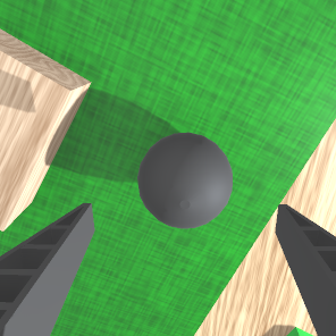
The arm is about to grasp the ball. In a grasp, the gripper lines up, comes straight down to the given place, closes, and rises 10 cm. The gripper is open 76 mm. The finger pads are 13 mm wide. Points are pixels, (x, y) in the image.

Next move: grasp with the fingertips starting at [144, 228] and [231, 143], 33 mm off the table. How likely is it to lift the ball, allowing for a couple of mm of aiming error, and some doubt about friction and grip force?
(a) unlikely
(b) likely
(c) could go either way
b
